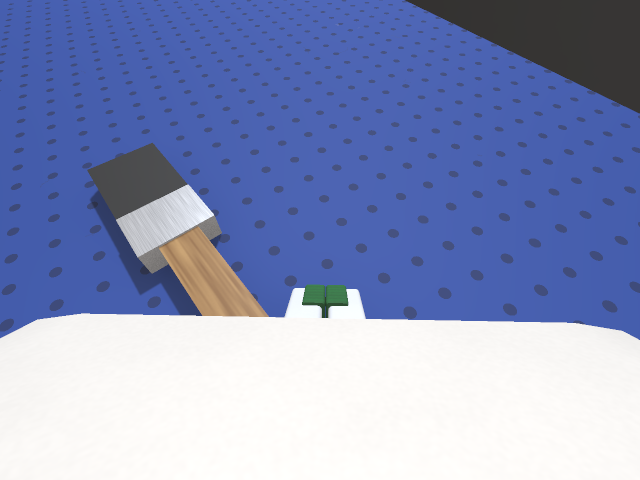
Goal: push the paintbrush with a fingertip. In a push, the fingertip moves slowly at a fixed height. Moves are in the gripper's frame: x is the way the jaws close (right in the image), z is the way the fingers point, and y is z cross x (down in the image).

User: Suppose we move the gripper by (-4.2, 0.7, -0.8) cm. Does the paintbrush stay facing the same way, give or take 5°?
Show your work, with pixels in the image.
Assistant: The push goes from (325, 303) to (212, 325).
In the image, it goes mostly left.
The center of mass is at (189, 252).
The push's line passes below the center of mass.
Pushing left, below the center of mass, turns it clockwise.
Answer: No.
